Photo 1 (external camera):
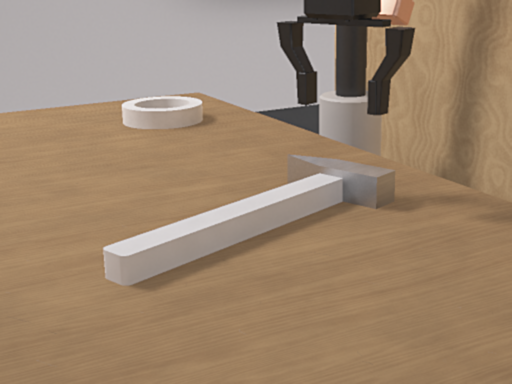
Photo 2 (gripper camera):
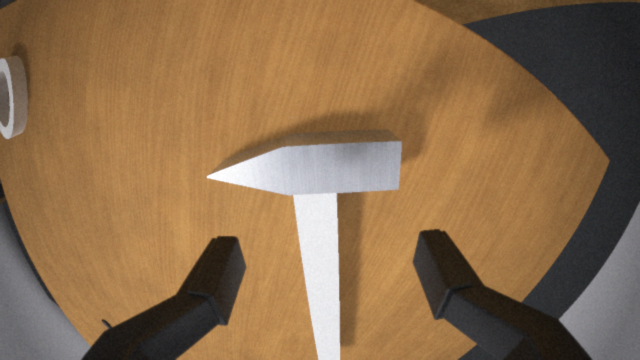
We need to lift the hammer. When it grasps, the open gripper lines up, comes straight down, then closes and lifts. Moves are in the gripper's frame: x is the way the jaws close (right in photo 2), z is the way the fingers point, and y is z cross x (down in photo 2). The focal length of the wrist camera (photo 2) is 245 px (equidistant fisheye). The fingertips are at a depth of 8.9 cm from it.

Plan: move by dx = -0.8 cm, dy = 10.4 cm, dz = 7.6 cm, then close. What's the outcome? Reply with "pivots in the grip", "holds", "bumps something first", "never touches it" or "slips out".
pivots in the grip

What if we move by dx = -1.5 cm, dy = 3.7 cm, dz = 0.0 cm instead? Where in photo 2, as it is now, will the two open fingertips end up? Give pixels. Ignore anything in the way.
(233, 305) and (370, 307)

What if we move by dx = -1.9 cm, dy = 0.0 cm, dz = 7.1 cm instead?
(245, 179) and (349, 175)
